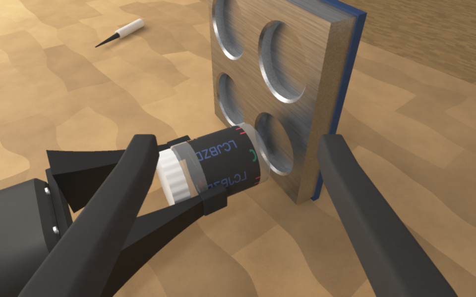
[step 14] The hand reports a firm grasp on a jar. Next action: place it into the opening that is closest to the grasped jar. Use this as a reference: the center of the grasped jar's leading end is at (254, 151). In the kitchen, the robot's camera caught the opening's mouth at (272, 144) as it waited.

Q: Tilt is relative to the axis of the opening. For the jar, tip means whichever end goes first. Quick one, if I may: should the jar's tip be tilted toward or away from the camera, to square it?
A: Away
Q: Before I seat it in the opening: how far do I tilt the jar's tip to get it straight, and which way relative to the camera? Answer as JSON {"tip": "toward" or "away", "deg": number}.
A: {"tip": "away", "deg": 2}
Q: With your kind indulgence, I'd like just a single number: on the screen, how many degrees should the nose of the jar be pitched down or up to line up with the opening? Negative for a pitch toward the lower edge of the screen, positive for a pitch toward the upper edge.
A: +2°
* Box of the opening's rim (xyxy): [255, 114, 291, 173]
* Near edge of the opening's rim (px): (287, 138)
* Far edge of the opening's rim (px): (260, 149)
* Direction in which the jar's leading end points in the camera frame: [0.89, -0.31, 0.34]
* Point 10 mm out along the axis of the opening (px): (262, 148)
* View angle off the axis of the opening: 62°
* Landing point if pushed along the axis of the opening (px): (272, 144)
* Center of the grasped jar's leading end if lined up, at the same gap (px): (254, 151)
